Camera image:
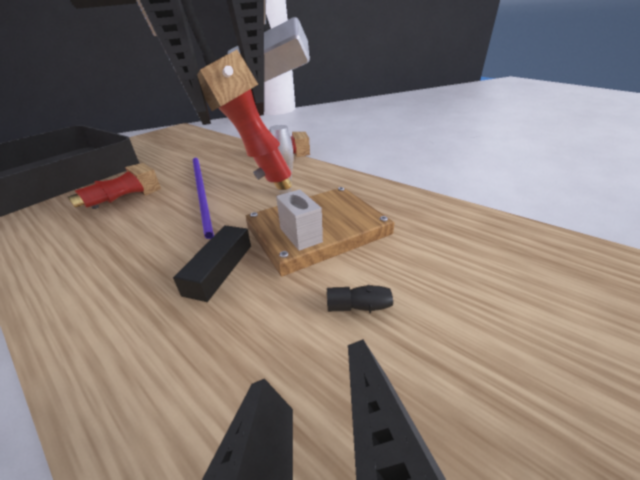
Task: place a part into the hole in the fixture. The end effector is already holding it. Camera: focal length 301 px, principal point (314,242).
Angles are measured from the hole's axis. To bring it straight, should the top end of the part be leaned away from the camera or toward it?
Lean it 6 degrees toward the camera.

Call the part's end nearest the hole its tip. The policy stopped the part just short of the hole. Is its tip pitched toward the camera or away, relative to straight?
Its tip is pitched toward the camera.

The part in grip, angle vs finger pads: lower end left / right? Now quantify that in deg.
19° right

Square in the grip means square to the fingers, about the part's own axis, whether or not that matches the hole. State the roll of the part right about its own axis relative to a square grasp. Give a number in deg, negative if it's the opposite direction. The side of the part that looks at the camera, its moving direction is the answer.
+12

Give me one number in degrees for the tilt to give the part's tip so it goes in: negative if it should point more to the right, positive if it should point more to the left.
+23°

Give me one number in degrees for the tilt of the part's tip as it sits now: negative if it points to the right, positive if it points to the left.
-23°

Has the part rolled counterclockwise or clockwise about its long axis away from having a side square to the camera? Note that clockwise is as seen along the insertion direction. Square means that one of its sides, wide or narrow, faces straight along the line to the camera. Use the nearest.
Counterclockwise
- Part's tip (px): (284,185)
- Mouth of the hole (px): (297,201)
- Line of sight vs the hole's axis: 62°
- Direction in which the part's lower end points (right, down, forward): [0.44, 0.76, 0.48]
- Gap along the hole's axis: 11.0 mm
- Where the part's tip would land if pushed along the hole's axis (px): (286,202)
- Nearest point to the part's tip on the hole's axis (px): (296,185)
